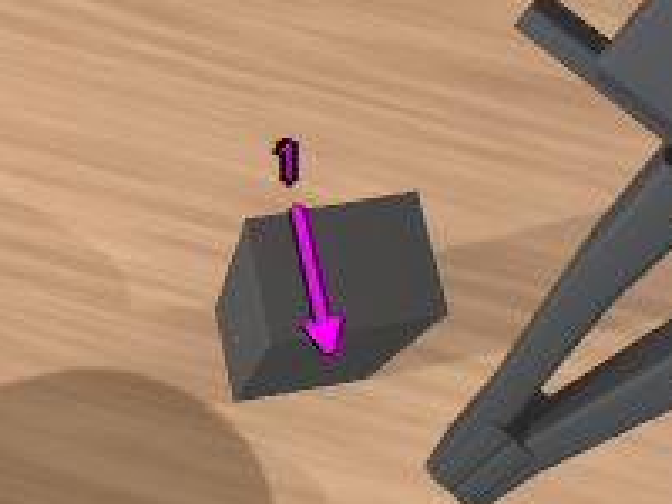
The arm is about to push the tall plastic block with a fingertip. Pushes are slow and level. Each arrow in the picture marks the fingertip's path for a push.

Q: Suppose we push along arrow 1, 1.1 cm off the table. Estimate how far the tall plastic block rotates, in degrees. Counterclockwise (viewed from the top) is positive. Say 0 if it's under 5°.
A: -54
